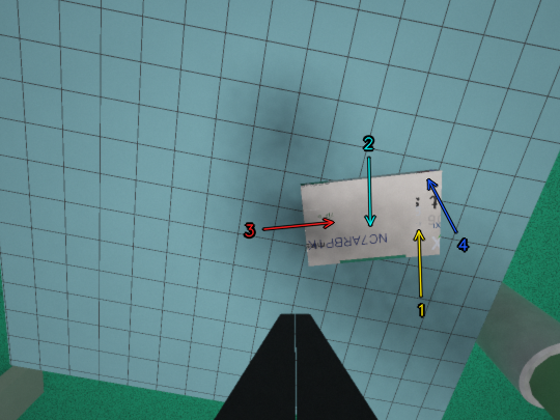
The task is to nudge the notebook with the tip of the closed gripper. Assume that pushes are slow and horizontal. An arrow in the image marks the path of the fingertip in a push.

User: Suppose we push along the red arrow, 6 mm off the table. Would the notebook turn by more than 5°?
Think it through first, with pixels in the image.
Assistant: The push goes from (263, 229) to (332, 222).
In the image, it goes mostly right.
The center of mass is at (370, 219).
The push's line passes through the center of mass.
Pushing right, through the center of mass, slides it with almost no turn.
Answer: No
